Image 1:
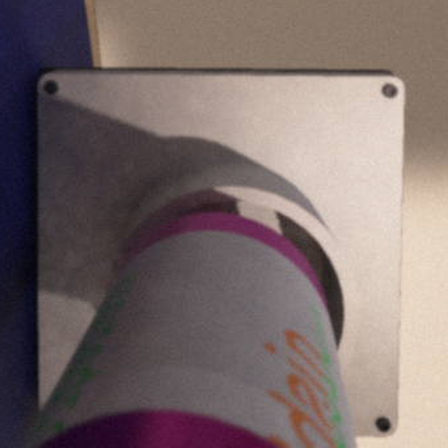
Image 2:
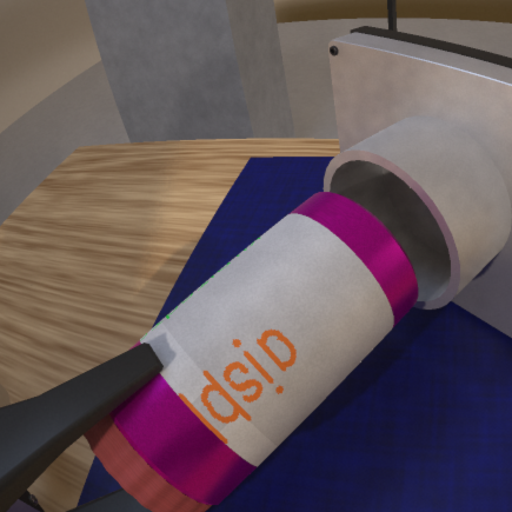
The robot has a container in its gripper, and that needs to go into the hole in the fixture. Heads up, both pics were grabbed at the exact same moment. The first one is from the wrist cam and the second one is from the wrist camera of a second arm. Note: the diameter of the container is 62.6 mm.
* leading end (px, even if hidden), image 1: x=218, y=315

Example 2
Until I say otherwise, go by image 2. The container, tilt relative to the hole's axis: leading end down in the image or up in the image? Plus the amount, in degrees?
up, 5 degrees

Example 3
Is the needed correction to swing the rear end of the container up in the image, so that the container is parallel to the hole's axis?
yes
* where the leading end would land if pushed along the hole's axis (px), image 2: x=379, y=238
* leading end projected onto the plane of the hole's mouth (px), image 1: x=217, y=300
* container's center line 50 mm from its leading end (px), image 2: x=275, y=331
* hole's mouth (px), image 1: x=230, y=312

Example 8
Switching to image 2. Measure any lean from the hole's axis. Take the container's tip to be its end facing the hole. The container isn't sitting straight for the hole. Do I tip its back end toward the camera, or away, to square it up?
Toward
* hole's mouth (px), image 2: x=384, y=235
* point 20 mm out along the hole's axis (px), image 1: x=234, y=345
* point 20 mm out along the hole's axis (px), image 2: x=350, y=260

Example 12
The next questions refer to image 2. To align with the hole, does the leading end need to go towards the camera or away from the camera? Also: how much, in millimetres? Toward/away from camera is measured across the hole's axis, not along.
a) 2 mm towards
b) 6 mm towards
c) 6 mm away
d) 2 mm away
b

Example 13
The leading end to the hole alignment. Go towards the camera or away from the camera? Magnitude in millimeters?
towards, 6 mm
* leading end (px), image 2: x=362, y=251
